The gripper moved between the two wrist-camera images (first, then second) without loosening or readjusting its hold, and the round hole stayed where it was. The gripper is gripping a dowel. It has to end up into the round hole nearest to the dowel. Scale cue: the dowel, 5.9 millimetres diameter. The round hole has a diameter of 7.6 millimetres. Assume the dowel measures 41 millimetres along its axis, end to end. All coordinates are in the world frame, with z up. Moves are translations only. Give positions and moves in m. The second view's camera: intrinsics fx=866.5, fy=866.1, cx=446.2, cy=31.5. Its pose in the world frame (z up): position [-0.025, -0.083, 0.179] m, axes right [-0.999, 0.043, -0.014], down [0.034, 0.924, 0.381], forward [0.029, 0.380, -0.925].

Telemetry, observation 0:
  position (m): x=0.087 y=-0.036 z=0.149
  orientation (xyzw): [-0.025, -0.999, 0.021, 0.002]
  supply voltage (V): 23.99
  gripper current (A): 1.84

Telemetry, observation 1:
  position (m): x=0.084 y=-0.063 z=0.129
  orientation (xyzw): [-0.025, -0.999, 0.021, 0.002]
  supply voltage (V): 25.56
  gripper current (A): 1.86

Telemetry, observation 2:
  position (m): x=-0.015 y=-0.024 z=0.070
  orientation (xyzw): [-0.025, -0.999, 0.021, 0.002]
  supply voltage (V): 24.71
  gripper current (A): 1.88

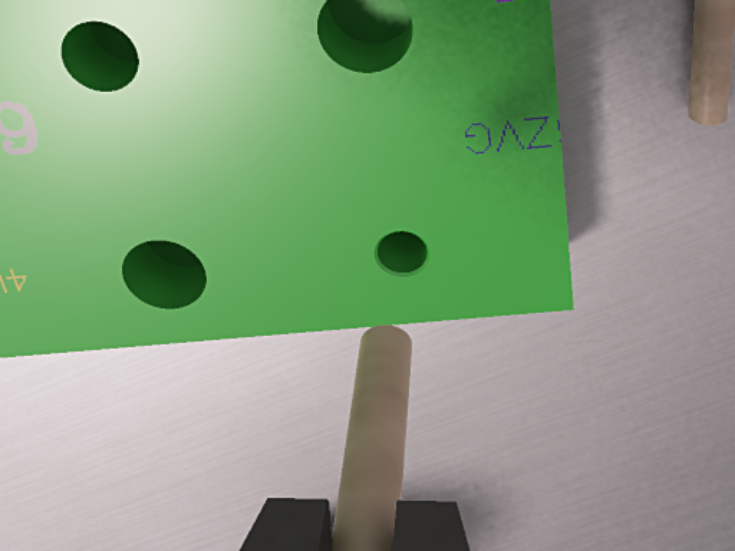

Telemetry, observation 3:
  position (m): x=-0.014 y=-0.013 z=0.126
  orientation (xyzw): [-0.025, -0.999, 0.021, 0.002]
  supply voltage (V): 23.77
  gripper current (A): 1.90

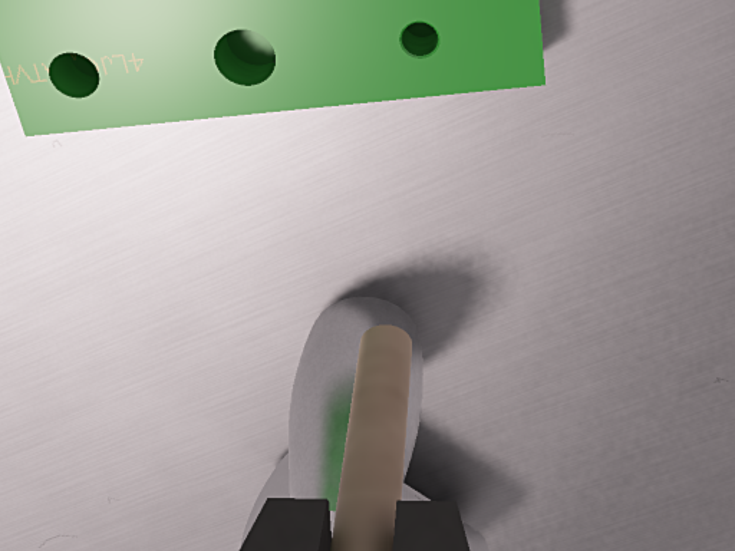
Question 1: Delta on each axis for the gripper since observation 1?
x=-0.098 y=0.050 z=-0.003
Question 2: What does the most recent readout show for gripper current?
1.90 A
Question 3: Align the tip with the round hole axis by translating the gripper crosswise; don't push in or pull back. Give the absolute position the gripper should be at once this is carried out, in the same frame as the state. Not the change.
x=-0.014 y=-0.013 z=0.126
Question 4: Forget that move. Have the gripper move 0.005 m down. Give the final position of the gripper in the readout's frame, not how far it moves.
x=-0.014 y=-0.013 z=0.121
